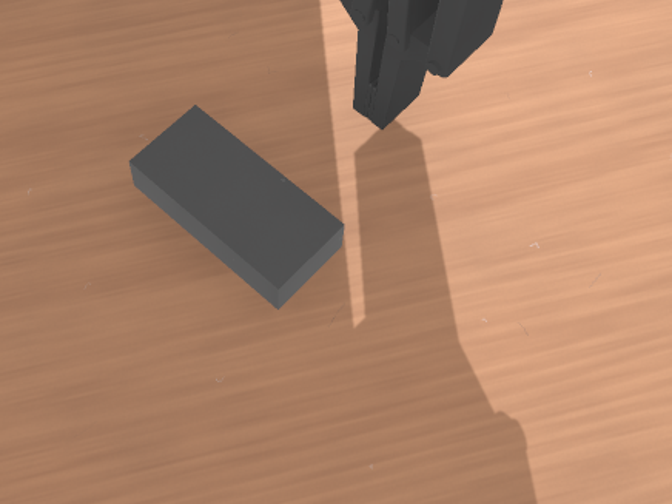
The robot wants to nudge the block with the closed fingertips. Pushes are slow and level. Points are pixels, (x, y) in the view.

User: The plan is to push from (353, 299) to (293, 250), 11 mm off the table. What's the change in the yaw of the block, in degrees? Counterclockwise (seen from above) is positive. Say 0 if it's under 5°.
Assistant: 0
